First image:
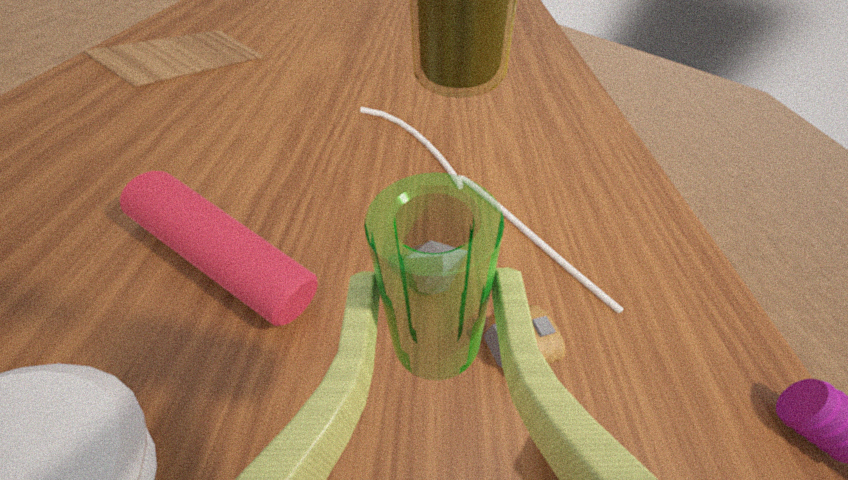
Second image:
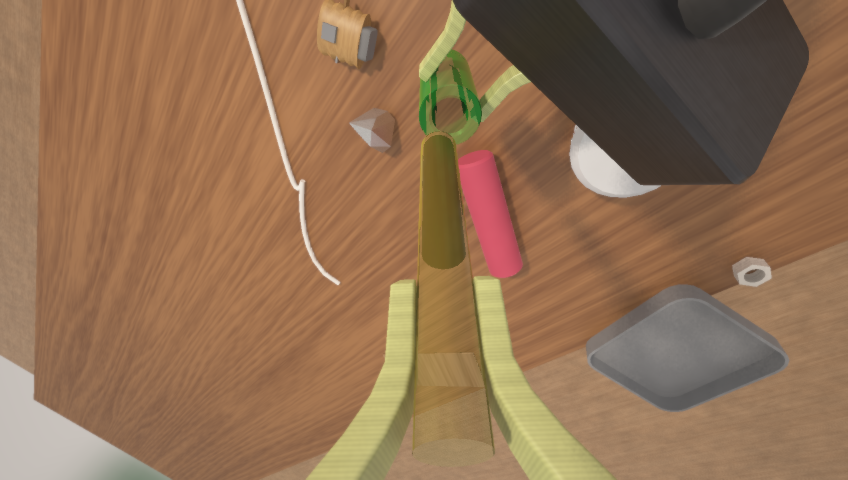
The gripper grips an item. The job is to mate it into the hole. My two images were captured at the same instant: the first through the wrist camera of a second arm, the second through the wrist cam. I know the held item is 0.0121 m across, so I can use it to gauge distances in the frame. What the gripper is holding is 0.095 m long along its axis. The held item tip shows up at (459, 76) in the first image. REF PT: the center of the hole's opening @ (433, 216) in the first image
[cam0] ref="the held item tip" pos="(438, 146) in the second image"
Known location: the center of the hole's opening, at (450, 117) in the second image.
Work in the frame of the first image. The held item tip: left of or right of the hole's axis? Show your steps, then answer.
Tip at (459, 76), hole at (433, 216)
Gap along the axis ≈ 22.9 mm
Pushed straight in, it lands at (454, 201)
Its miss has a component of 20.0 px right
Scale that way ≈ 5.59 px/mm
Offset = 20.0 / 5.59 = 3.6 mm
Final answer: right
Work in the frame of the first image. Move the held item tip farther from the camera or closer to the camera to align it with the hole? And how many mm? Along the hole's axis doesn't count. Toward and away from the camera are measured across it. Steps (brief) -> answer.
The first image: tip at (459, 76), hole at (433, 216)
The second image: tip at (438, 146), hole at (450, 117)
Let g be the gap along the axis, d the offset away from the first image's camera, and s the offset to the right in the first image
s ≈ 3.6 mm
In the first image it looks 18.4 mm out along the axis: 0.69 g + 0.73 d - 0.03 s = 18.4
In the second image it looks -5.2 mm across the axis (right is positive): -0.76 d - 0.65 s = -5.2
Solving: g = 22.8 mm, d = 3.8 mm
Final answer: closer, 3.8 mm
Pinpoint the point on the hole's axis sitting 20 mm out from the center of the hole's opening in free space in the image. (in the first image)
(431, 112)
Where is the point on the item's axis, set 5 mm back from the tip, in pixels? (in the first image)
(461, 36)
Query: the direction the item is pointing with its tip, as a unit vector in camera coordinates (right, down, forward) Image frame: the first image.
[0.03, 0.64, 0.77]
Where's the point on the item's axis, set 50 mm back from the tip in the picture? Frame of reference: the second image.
(443, 246)
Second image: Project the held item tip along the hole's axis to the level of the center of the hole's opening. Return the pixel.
(436, 118)
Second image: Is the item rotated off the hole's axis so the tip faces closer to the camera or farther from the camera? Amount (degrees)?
0°
